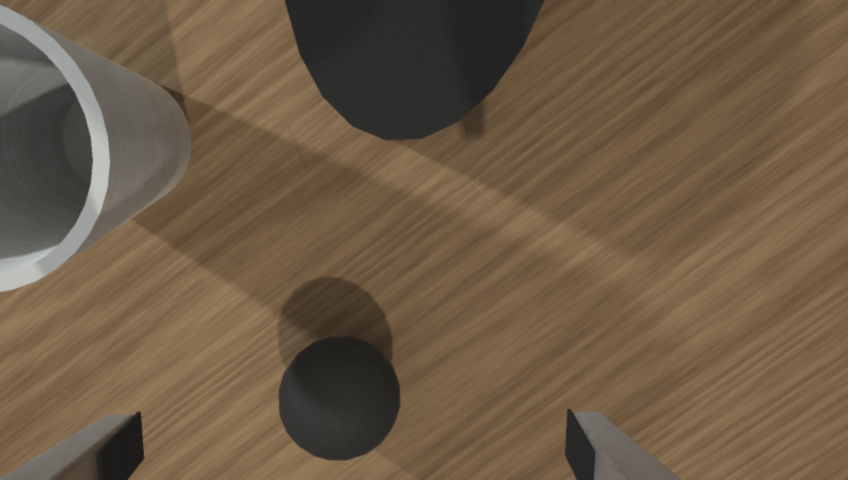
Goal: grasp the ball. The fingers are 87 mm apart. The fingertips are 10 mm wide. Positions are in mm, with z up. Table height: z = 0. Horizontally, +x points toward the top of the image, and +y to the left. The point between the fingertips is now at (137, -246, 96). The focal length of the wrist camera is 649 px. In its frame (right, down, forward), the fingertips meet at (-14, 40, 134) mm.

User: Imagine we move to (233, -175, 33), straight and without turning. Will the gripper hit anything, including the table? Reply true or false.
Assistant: true

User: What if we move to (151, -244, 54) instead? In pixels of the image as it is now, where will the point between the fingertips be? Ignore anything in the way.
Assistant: (359, 312)

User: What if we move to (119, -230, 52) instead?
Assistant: (312, 422)

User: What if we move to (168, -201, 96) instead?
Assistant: (127, 291)

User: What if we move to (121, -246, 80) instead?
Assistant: (362, 468)

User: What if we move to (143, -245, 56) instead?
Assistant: (363, 343)

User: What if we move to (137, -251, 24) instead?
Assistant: (388, 327)

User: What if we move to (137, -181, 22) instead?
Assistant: (166, 327)

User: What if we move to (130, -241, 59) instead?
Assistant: (350, 395)
